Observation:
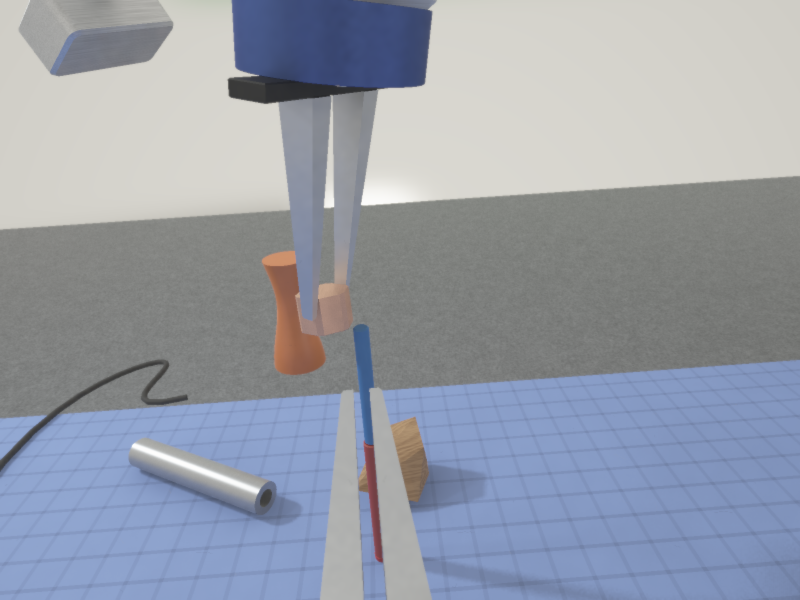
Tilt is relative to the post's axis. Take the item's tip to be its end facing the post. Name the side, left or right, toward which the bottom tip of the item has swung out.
right
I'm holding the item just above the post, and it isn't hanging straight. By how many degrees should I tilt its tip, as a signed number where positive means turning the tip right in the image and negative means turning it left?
-1.9°
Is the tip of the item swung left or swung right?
It's swung right.
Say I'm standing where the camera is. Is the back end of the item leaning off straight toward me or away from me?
Away
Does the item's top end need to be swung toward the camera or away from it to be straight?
The top end needs to be swung toward the camera.
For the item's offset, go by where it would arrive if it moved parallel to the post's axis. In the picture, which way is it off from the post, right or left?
left
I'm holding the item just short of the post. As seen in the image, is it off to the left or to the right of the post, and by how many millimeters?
To the left, 15.7 mm
